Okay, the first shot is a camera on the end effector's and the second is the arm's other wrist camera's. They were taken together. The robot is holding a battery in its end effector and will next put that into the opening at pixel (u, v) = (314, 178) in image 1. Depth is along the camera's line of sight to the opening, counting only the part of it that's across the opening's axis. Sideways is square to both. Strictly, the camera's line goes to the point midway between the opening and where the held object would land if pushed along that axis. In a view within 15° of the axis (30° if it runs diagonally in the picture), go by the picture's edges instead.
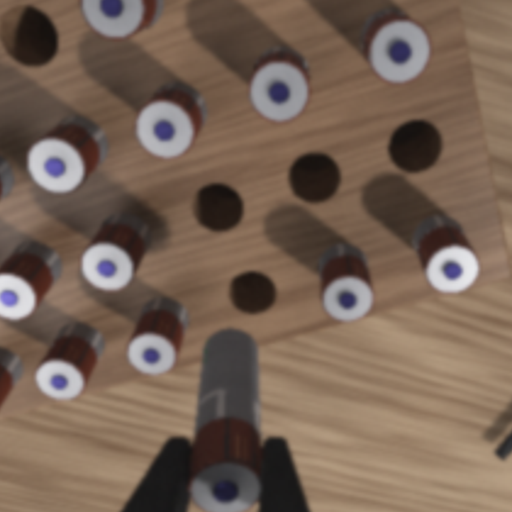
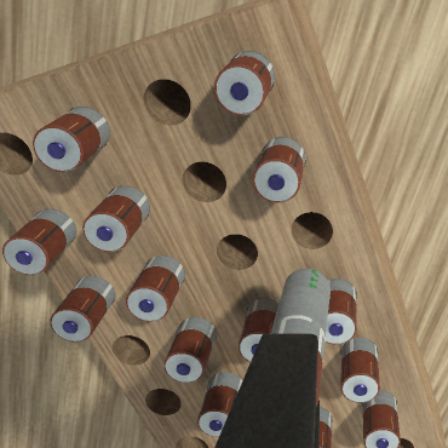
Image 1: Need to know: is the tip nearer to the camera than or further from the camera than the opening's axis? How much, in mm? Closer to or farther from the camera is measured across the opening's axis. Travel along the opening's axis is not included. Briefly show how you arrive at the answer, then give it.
Image 1: tip at (230, 351), opening at (314, 178)
Image 2: tip at (307, 288), opening at (204, 182)
Let g be the gap along the axis, d the offset away from image 1's camera, and s the offset to the right in image 1
s ≈ -18.5 mm
In image 1 it looks 42.7 mm out along the axis: 0.31 g + 0.94 d + 0.15 s = 42.7
In image 2 it looks 12.5 mm out along the axis: 0.44 g - 0.42 d - 0.79 s = 12.5
Solving: g = 31.5 mm, d = 38.0 mm
=> Further, 38.0 mm
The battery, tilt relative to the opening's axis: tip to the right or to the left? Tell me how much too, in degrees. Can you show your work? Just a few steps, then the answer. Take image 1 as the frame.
Tip at (230, 351)
50 mm back along its center line: (225, 489)
If it were straight, that would be at (206, 495)
The difference has a component of 19.2 px to the right
At about 5.27 px/mm, that's 19.2 / 5.27 = 3.6 mm
Its tail end leans asin(3.6 / 50) = 4° that way, so its tip points to the left
=> Left, 4°
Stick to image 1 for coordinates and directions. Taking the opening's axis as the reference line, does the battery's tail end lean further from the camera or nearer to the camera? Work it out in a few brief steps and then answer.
If it were straight, the battery would be seen about 34° from end-on
It's seen about 32° from end-on
Its tail end leans 34 - 32 = 2° nearer to the camera, so its tip points further from the camera
=> Nearer
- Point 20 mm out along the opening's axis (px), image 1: (316, 203)
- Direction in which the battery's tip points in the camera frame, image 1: [-0.08, -0.44, 0.90]
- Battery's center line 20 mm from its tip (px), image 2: (300, 324)
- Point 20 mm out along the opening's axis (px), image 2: (189, 207)
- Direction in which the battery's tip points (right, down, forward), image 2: [0.01, -0.38, 0.93]
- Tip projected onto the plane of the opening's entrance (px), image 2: (313, 239)
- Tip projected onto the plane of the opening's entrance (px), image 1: (240, 293)
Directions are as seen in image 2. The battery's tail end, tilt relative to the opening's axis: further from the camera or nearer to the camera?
Nearer
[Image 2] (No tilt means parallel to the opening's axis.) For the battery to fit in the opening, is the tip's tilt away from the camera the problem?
Yes
